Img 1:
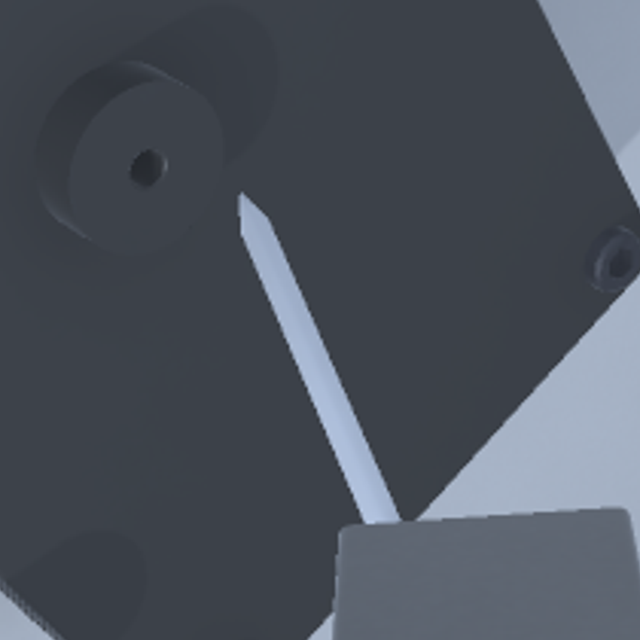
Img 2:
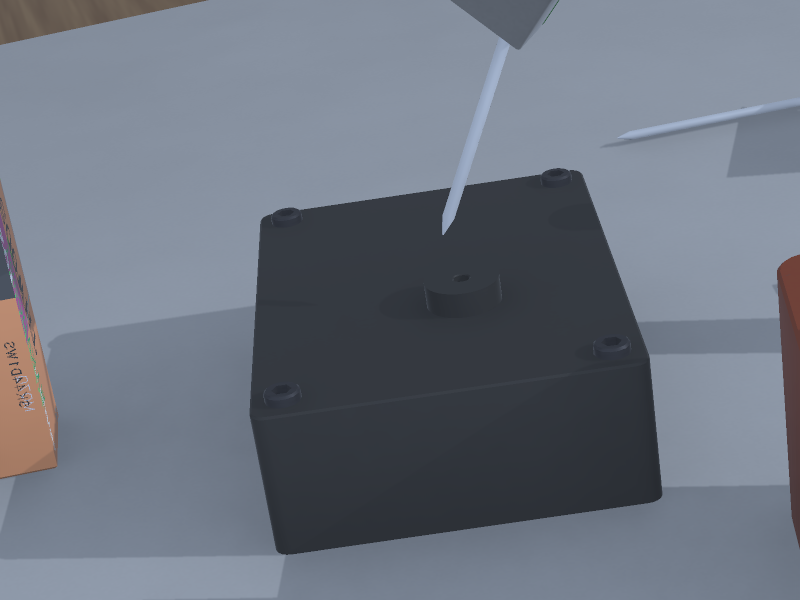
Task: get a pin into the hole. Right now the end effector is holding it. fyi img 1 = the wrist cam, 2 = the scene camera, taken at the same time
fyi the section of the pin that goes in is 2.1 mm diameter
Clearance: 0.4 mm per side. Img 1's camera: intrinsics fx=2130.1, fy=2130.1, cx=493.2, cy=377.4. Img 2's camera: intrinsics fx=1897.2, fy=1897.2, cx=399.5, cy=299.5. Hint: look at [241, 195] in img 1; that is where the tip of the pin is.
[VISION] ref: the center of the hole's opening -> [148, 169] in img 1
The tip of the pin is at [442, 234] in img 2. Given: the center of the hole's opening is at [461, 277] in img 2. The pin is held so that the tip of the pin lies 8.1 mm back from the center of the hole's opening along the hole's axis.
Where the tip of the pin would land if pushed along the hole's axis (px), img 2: [448, 277]
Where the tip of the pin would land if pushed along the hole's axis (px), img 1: [175, 157]
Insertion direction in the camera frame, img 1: [-0.66, -0.39, 0.64]
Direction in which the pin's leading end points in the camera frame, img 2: [-0.29, 0.92, 0.26]
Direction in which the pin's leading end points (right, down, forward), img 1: [-0.37, -0.73, 0.57]
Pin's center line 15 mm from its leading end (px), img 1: [309, 353]
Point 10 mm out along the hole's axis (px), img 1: [230, 217]

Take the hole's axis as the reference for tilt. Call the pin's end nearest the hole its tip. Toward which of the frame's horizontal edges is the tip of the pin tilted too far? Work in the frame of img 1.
Toward the top edge

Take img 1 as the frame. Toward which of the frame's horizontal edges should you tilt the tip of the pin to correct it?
Toward the bottom edge

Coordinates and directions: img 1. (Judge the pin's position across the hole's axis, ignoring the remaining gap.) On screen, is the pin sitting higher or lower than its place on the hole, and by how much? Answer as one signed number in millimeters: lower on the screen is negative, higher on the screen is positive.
+2 mm

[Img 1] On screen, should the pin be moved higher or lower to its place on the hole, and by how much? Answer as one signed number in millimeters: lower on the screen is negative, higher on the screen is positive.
-2 mm
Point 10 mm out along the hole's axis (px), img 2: [453, 224]

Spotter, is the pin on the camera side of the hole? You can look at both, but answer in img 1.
No
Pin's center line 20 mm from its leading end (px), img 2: [477, 124]

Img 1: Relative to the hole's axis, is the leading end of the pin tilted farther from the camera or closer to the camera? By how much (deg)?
0°

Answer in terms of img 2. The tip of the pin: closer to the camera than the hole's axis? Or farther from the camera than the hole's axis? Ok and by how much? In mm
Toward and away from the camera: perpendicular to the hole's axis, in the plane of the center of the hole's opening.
1 mm farther
